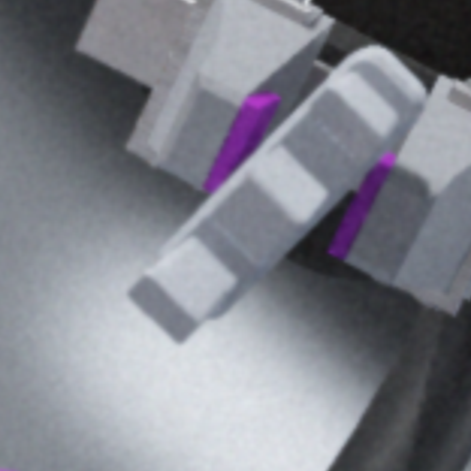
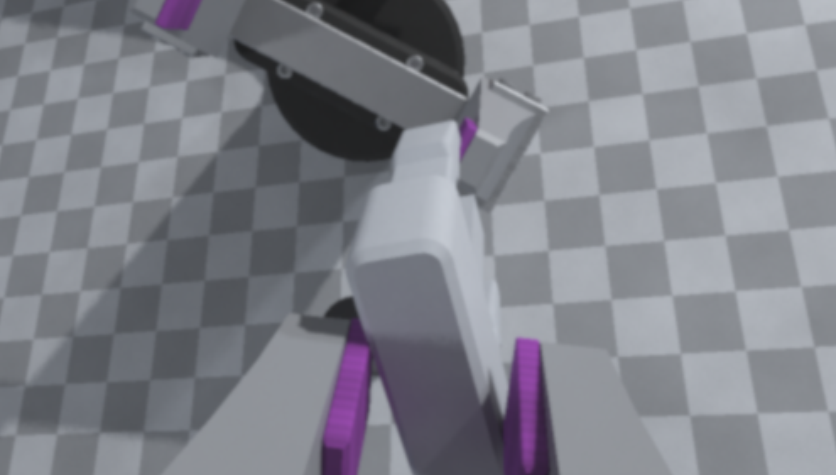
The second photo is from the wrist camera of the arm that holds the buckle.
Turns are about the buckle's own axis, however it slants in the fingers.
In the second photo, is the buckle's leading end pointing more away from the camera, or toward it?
away
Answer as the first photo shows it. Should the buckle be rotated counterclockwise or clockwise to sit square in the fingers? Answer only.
counterclockwise
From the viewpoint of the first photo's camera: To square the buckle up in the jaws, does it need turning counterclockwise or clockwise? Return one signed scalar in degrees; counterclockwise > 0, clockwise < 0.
18
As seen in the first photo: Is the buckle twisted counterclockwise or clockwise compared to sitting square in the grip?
clockwise
